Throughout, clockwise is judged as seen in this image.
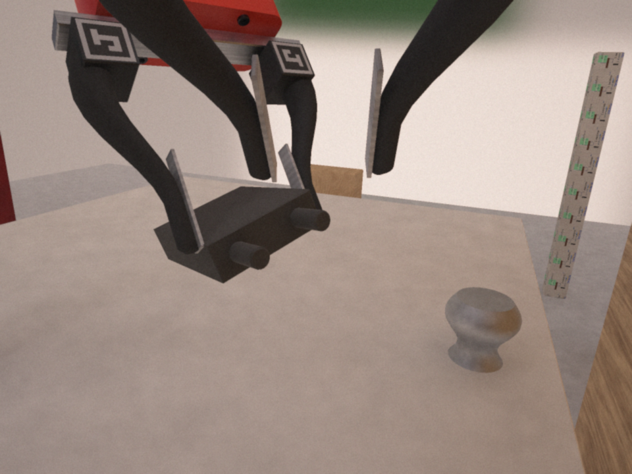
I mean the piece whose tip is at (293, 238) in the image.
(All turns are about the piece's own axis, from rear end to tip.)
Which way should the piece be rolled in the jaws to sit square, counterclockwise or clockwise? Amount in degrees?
Clockwise, 18.4°

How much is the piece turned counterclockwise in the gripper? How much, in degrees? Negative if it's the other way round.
18.4

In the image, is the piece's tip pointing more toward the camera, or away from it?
Toward
